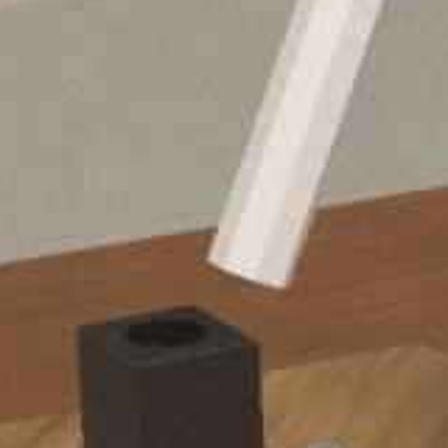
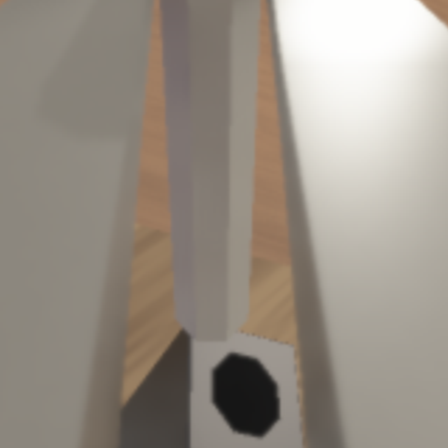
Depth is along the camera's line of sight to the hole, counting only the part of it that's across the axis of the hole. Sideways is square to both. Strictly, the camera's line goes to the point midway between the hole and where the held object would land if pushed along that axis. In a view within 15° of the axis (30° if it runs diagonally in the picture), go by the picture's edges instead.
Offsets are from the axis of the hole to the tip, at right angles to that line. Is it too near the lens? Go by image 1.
Yes
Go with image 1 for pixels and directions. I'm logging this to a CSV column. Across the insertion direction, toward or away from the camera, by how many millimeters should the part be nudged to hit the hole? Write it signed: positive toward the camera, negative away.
-1.4
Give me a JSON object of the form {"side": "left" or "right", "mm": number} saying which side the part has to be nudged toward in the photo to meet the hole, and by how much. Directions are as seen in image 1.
{"side": "left", "mm": 11.5}
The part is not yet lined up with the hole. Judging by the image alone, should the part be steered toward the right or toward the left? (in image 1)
Toward the left
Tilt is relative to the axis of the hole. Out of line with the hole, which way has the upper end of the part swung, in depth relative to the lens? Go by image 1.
Away from the lens
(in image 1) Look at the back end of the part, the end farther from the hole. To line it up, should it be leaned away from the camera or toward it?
Toward it
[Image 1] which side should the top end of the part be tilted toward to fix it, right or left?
left
